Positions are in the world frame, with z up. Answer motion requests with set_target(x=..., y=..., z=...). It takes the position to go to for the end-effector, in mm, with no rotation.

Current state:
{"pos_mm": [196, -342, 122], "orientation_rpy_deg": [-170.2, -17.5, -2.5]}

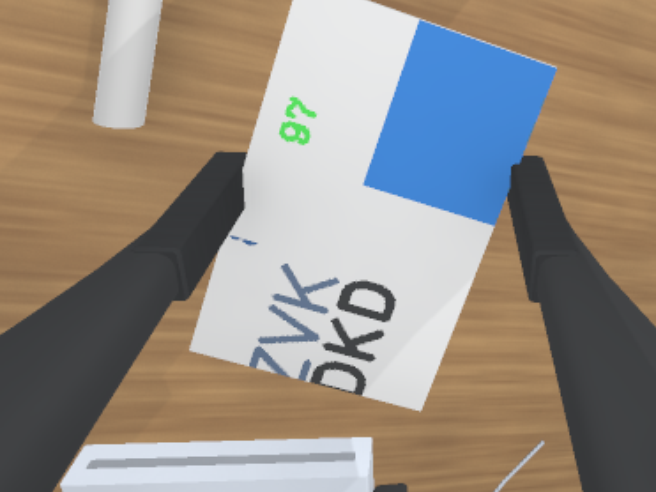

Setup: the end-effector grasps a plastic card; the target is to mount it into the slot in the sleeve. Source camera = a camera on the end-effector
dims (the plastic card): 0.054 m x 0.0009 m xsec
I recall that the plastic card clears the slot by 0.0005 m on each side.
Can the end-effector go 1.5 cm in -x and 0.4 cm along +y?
set_target(x=181, y=-338, z=122)

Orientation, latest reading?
[-170.2, -17.5, -2.5]
